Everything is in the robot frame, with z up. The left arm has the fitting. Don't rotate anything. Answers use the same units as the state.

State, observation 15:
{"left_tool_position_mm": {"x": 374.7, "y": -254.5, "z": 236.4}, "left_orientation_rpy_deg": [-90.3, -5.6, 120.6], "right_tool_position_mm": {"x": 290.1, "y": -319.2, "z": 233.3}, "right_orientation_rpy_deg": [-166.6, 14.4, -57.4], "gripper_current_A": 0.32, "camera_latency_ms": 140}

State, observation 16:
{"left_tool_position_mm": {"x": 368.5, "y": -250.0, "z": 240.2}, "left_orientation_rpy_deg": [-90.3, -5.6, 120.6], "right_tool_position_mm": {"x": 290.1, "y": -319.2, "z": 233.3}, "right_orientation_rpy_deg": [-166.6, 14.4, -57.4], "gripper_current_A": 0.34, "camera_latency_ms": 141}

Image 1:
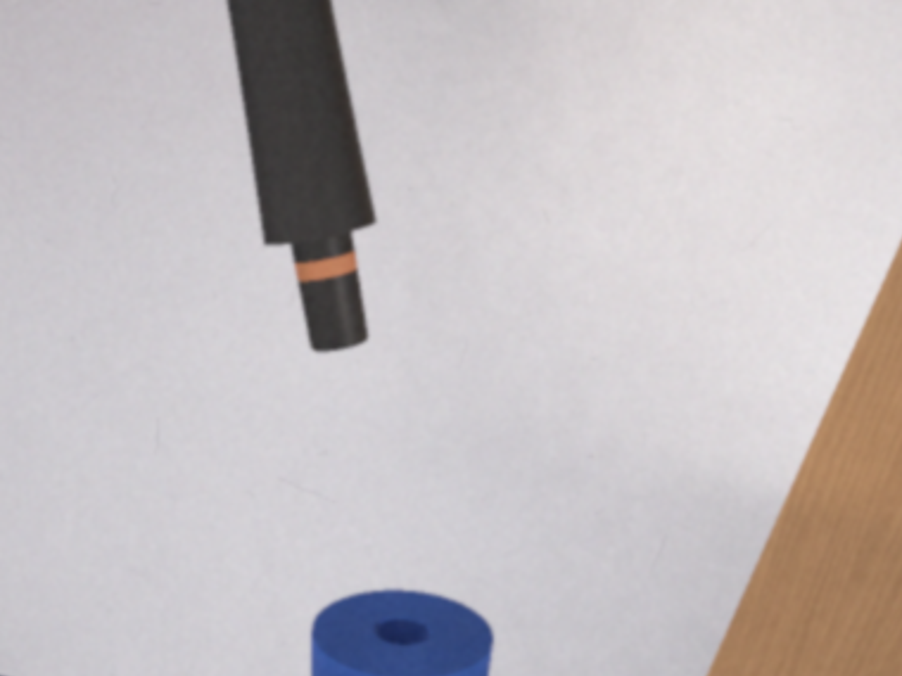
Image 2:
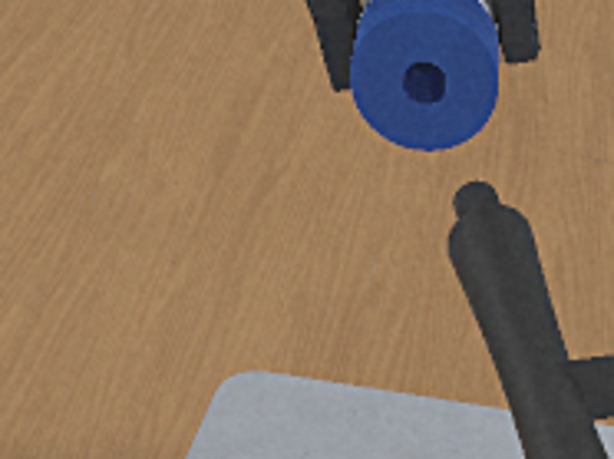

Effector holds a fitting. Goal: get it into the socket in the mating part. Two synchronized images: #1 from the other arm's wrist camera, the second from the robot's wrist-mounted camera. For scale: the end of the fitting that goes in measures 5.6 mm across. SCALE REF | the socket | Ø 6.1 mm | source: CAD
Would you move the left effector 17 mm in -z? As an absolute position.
{"x": 368.5, "y": -250.0, "z": 223.2}

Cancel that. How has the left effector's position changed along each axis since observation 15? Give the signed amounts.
{"x": -6.2, "y": 4.5, "z": 3.8}
